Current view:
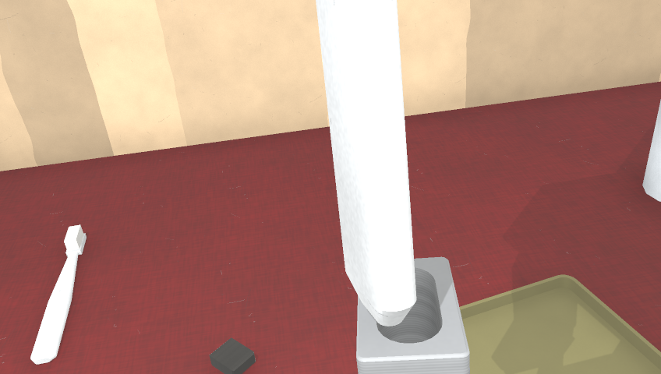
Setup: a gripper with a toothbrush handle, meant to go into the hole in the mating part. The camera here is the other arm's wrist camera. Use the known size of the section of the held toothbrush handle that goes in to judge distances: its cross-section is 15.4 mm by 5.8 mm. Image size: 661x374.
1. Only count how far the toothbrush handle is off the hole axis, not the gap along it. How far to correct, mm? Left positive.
-4 mm
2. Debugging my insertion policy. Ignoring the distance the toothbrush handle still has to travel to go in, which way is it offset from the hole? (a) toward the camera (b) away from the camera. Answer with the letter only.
a
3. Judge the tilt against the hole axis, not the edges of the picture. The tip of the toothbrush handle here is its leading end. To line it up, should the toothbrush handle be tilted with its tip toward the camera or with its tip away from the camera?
Tilt it 5.0° with its tip away from the camera.
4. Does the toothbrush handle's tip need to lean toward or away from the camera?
It needs to lean away from the camera.
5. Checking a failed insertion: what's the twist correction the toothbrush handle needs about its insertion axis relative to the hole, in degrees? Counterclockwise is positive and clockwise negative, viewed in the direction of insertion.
-22.6°
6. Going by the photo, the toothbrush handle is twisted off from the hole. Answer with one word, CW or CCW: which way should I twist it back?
CW
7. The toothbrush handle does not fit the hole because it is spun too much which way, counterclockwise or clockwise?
counterclockwise
